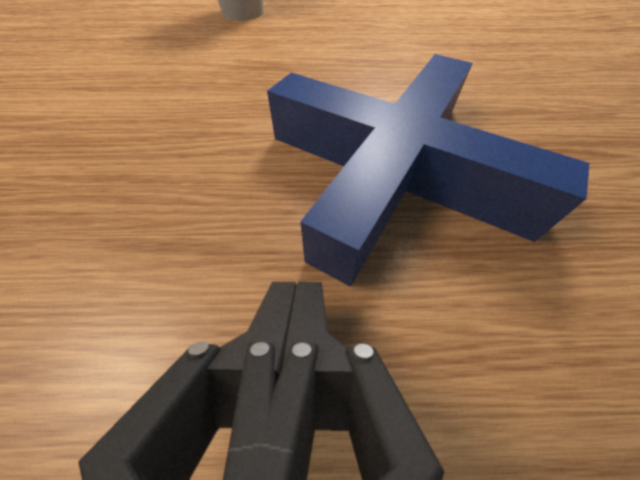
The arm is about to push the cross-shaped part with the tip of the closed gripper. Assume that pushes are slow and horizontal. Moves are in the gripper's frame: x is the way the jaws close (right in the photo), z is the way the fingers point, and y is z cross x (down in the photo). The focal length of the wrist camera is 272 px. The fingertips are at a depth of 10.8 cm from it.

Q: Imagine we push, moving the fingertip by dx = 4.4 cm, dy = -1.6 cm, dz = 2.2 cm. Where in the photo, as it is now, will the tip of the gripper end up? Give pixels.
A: [399, 246]

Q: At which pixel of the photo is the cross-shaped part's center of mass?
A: [400, 148]

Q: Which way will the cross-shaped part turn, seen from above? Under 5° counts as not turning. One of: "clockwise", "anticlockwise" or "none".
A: anticlockwise

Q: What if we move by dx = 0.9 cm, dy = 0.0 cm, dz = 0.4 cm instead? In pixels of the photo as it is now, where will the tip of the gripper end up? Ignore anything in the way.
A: [319, 299]

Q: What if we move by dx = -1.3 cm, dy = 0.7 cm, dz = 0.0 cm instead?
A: [264, 319]
